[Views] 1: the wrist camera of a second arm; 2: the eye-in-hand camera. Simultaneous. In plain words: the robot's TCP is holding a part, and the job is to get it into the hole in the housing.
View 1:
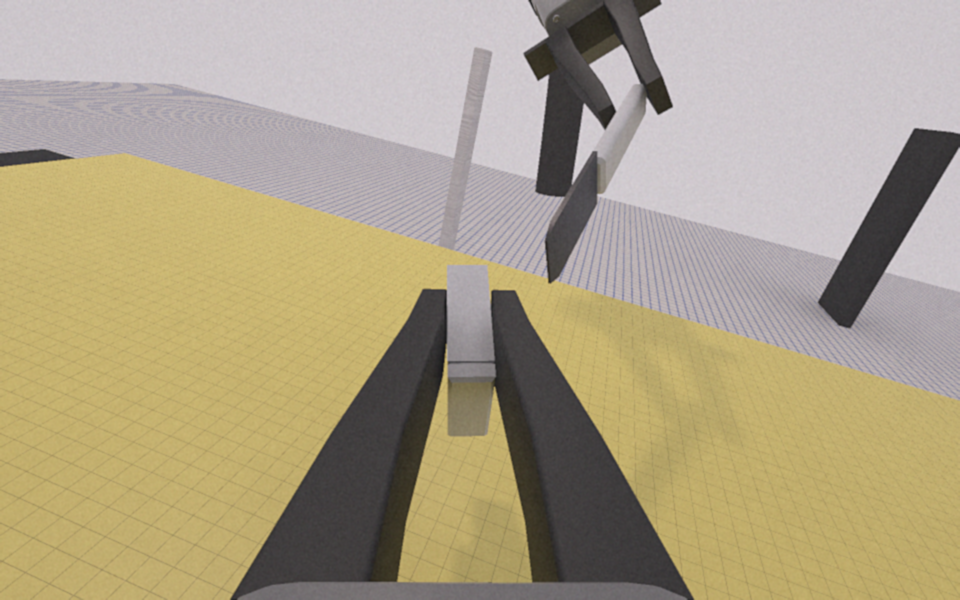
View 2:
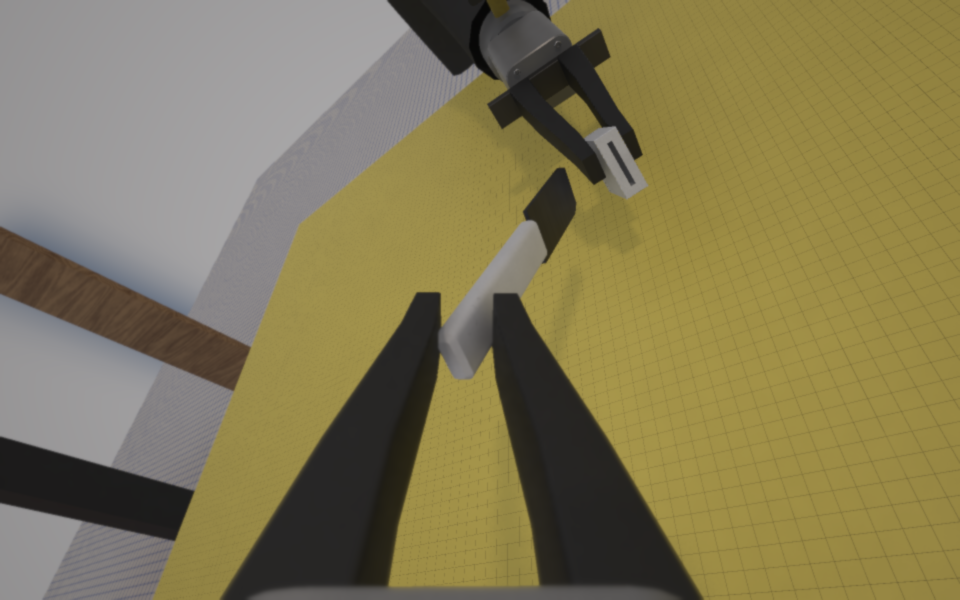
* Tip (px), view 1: [547, 263]
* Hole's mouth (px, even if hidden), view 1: [465, 299]
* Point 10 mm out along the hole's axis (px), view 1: [464, 279]
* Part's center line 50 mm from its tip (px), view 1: [586, 192]
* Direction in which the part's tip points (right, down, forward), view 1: [-0.43, 0.66, -0.62]
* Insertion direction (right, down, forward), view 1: [0.05, 0.77, -0.63]
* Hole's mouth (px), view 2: [621, 163]
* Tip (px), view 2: [569, 185]
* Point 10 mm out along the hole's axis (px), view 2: [626, 164]
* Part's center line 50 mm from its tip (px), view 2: [542, 225]
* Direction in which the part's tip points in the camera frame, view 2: [0.39, -0.54, 0.74]
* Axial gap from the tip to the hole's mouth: 12 mm
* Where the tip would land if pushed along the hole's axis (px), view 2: [566, 183]
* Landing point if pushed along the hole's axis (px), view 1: [552, 286]
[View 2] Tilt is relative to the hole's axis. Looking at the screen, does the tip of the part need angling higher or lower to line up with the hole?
Lower
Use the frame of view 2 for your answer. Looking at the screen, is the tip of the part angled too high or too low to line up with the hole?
Too high
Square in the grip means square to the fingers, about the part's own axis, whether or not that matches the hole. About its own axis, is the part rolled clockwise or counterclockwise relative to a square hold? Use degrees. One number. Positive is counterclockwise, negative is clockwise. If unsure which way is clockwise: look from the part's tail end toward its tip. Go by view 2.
26
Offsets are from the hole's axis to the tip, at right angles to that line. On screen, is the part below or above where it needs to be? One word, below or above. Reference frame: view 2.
below
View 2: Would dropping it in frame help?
No
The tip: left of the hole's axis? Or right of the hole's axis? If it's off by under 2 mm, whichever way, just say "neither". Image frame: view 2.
Left
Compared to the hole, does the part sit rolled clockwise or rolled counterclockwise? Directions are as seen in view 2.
Clockwise
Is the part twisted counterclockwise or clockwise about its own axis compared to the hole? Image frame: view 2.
Clockwise
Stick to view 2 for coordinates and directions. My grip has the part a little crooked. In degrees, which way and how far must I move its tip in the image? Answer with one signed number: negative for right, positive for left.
22°
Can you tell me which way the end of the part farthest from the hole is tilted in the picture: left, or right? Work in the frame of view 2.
Left
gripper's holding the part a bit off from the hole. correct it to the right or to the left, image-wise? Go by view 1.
to the left
